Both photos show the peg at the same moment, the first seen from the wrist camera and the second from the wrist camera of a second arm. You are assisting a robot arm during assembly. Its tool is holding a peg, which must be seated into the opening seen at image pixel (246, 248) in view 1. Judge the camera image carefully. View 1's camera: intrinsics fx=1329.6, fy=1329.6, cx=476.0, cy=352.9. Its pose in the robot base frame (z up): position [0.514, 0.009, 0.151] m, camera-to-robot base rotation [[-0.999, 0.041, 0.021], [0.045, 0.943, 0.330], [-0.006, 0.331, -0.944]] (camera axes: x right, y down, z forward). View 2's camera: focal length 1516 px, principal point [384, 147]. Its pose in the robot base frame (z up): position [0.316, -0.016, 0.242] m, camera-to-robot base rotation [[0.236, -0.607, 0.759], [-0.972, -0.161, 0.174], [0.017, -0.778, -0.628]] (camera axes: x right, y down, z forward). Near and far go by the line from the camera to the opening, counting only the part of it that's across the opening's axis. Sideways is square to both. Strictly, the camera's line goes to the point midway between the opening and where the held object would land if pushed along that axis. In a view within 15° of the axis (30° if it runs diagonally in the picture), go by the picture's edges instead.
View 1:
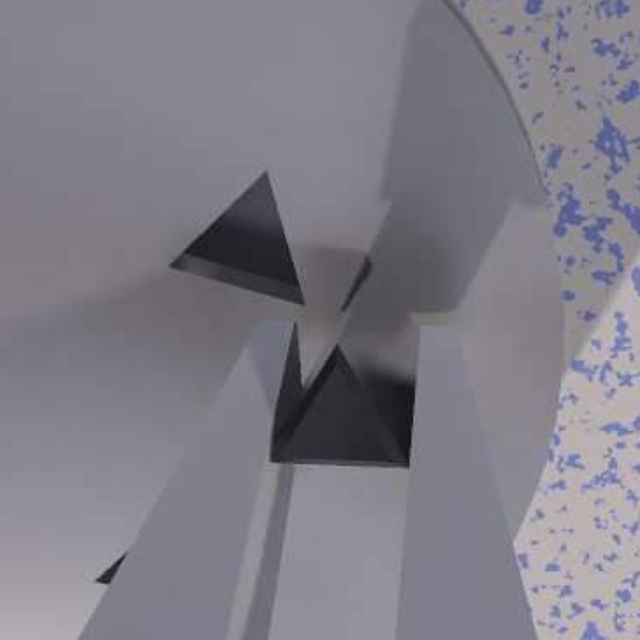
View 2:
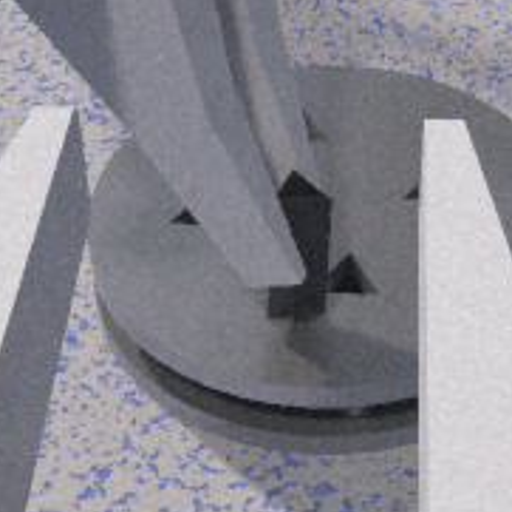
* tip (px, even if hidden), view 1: [377, 322]
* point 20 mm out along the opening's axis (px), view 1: [208, 307]
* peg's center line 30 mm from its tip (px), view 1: [338, 421]
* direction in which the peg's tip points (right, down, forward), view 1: [0.03, -0.29, 0.96]
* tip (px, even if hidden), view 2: [293, 308]
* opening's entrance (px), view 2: [346, 279]
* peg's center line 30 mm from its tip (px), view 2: [298, 194]
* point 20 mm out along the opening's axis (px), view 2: [346, 207]
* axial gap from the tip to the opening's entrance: 2.1 mm
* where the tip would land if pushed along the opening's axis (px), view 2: [293, 315]
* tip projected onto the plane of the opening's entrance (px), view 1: [379, 316]

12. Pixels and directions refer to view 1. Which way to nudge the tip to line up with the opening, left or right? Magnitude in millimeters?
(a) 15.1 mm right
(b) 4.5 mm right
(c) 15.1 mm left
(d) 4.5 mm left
c

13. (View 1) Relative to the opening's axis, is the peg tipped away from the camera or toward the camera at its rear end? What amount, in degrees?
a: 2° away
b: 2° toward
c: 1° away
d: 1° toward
b

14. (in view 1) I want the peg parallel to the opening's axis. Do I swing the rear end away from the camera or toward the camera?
away

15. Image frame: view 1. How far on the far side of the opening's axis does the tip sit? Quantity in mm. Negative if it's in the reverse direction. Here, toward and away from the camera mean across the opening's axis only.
1.0

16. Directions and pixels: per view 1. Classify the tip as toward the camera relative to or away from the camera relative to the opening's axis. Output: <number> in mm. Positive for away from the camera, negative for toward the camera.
1.0

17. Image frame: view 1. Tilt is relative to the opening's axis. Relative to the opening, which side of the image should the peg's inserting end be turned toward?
Left

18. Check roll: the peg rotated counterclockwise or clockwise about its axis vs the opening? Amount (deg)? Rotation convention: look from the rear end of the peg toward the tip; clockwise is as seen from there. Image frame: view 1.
counterclockwise, 15°
